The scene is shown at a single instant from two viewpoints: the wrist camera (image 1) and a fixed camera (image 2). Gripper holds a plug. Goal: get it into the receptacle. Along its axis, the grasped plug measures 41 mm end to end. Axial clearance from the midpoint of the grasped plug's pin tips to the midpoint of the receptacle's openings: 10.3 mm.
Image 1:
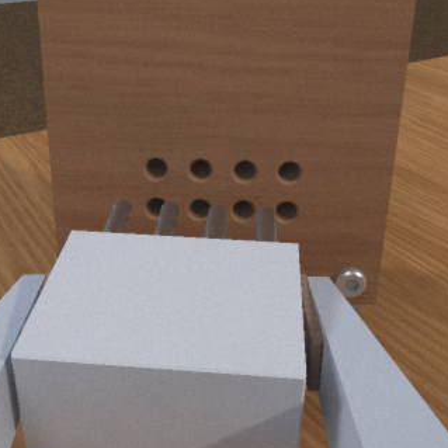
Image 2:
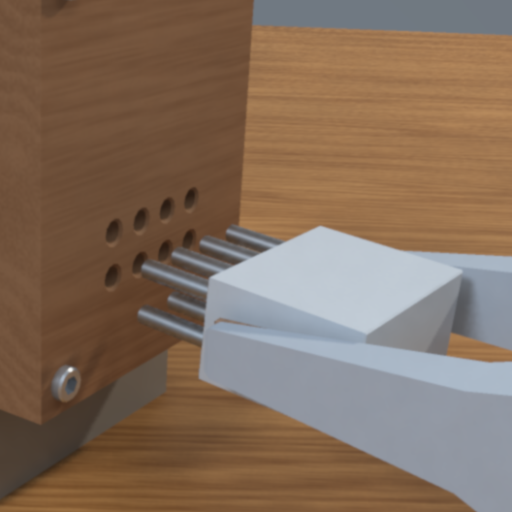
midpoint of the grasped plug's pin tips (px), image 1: [193, 231]
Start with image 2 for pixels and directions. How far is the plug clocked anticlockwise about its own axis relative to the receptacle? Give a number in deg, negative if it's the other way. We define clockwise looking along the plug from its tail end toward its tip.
0
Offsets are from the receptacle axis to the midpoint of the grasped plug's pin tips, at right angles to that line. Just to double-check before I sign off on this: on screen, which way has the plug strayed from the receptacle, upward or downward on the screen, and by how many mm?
Downward, 4.2 mm
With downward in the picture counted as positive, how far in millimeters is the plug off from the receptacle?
+4.2 mm
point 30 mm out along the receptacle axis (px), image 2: [306, 276]
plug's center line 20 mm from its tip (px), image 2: [289, 308]
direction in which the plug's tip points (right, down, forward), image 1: [0.09, -0.43, 0.90]
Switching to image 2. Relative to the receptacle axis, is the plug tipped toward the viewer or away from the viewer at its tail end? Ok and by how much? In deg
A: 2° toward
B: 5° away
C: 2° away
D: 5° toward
A
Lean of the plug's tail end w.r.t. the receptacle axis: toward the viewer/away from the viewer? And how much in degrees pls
2° toward
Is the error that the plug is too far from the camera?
No
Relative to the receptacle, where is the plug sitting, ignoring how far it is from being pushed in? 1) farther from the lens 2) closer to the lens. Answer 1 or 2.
2
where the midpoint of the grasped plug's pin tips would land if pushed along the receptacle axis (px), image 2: [138, 258]
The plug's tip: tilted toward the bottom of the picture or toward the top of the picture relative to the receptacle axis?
up
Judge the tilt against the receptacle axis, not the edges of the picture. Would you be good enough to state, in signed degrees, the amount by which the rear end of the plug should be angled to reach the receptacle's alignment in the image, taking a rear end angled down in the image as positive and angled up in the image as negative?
-4°
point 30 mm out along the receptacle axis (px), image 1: [220, 285]
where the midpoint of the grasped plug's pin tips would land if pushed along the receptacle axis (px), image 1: [196, 203]
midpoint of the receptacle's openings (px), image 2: [153, 237]
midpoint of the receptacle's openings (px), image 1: [221, 191]
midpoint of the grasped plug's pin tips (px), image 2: [188, 271]
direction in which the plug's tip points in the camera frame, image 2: [-0.79, -0.29, 0.53]
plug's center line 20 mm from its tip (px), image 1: [179, 306]
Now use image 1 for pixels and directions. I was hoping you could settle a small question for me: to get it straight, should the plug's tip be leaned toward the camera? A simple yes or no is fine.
No
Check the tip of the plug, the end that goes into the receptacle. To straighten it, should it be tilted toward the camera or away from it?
Away from it
